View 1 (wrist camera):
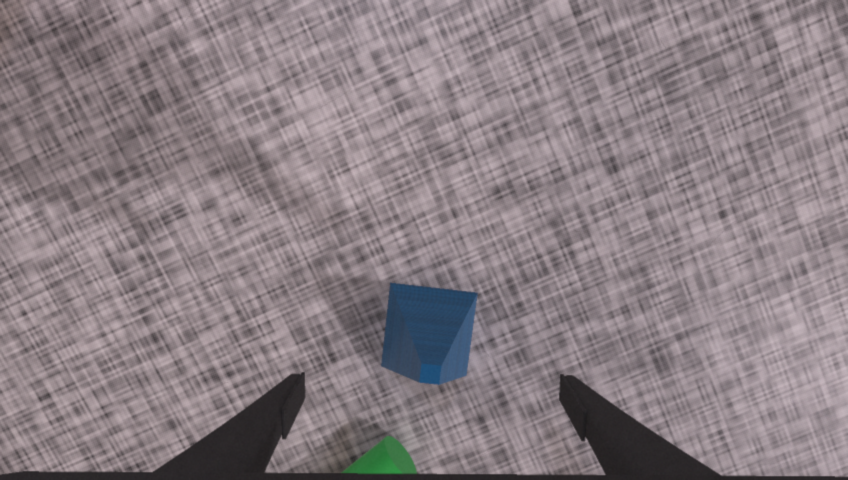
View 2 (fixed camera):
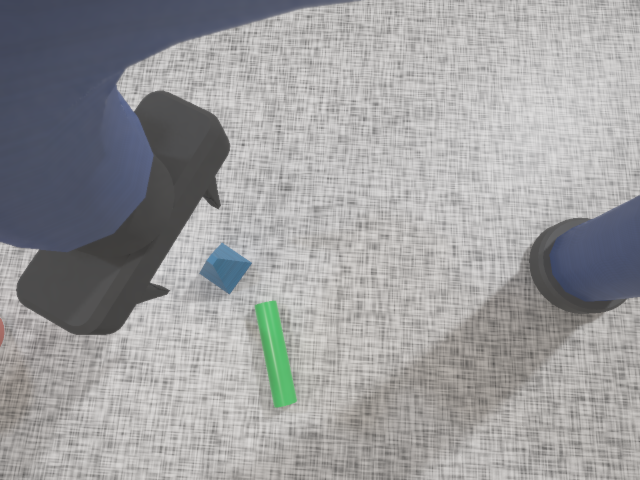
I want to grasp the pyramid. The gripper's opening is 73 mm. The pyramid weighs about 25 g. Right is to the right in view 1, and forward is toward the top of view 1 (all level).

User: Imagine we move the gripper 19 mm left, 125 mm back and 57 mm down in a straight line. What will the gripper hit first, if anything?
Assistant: Nothing
